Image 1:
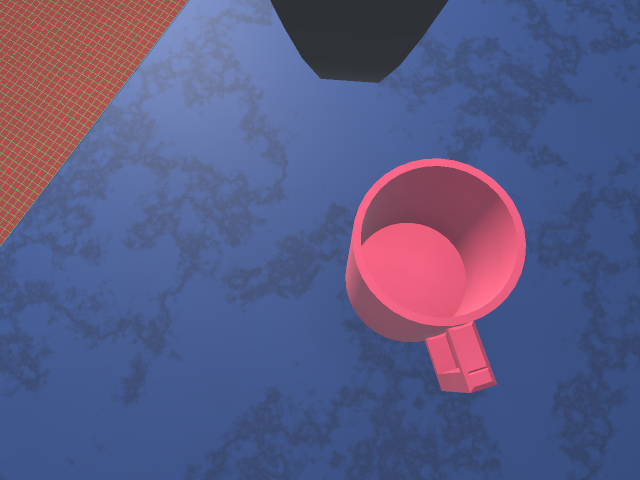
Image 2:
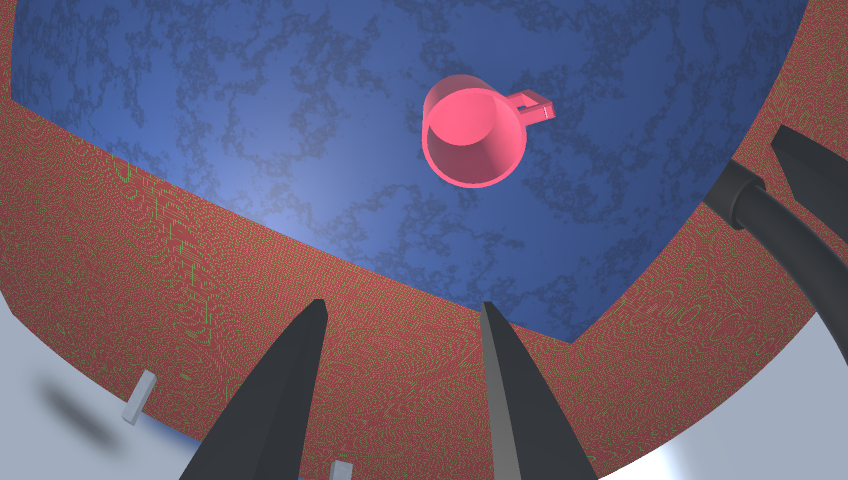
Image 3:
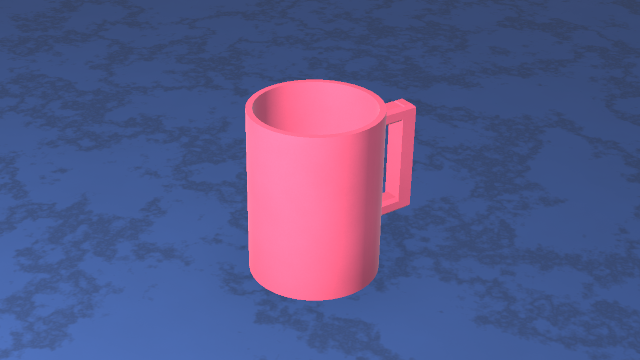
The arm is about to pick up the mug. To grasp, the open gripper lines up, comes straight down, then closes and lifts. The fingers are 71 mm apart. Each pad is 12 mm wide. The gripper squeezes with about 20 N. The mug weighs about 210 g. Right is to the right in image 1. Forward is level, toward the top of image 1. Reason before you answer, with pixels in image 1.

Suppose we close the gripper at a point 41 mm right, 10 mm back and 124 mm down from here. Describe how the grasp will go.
Open fingertips: (433, 239) and (439, 92)
Their height above the table: 88 mm
Way in: clear.
The fingers overlap it by 8 mm from their tips.
Width at the pads: 4 mm
Once gripped, the pads press on it about 5° from head-on.
Weight: about 210 g
Center of mass: (423, 276), 41 mm horizontally from the middle of where it's gripped
The pads can hold that.
Answer: It's held firmly, and lifts cleanly.
